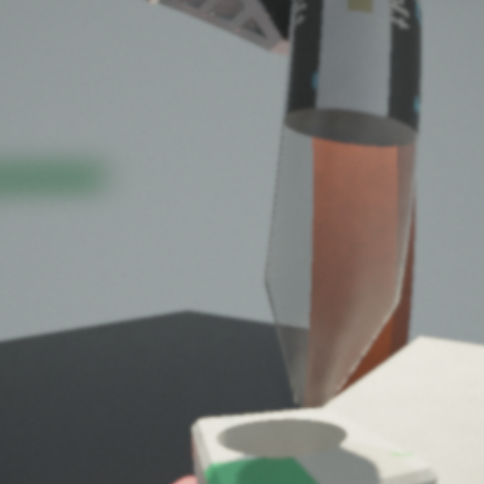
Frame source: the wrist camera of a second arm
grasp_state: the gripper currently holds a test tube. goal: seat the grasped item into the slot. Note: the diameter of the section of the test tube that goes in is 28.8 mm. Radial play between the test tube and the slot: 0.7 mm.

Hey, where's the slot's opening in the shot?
(281, 434)
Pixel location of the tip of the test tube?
(310, 403)
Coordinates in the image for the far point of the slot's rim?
(283, 418)
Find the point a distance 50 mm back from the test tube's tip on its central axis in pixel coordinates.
(345, 176)
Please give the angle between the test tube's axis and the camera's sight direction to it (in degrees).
67°
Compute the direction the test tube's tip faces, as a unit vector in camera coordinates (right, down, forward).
[-0.11, 0.97, 0.21]
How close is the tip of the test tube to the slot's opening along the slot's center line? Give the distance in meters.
0.0069 m
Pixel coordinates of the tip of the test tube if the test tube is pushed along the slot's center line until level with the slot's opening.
(311, 432)
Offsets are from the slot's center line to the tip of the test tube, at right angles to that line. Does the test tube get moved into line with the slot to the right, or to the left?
left
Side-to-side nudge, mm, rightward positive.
-6.7 mm
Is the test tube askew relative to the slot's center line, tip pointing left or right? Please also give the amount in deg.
left, 11°
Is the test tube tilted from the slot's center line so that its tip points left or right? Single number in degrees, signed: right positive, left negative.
-11
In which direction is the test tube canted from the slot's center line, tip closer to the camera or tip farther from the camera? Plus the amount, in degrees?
farther, 11°
